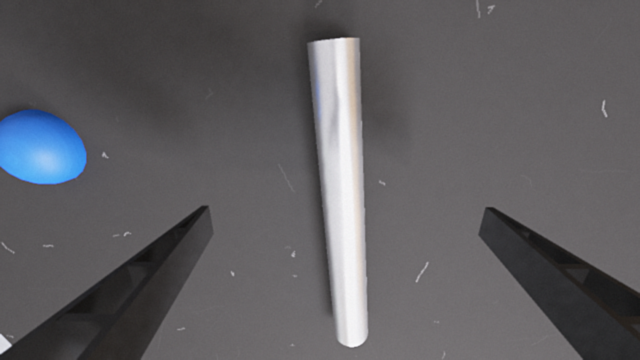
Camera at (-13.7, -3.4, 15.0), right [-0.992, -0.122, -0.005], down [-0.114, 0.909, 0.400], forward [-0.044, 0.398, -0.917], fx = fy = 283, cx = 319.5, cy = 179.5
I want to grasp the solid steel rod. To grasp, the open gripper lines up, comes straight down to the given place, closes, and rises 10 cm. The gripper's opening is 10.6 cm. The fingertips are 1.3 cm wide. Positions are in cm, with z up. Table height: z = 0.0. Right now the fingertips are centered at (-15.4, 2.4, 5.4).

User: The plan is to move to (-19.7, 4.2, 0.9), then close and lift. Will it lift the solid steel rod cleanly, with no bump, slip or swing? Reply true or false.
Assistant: true

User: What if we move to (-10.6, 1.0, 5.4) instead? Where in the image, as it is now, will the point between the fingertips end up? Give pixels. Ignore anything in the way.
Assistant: (222, 175)

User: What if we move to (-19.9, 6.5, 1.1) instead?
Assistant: (403, 249)
